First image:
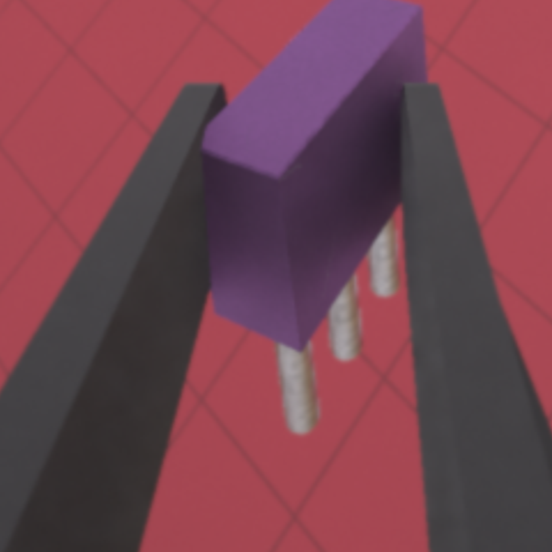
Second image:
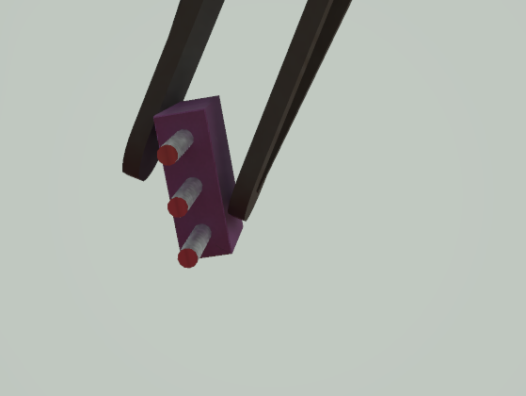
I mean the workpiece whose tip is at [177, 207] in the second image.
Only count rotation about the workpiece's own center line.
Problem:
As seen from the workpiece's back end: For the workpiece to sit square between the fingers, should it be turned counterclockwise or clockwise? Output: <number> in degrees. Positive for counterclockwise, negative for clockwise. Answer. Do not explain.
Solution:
29.3
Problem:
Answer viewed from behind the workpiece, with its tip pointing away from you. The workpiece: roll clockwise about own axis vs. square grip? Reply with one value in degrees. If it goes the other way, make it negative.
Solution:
29.3
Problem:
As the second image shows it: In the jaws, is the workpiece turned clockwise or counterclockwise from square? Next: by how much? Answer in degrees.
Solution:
29.3° counterclockwise
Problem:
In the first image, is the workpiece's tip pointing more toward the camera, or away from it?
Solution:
away
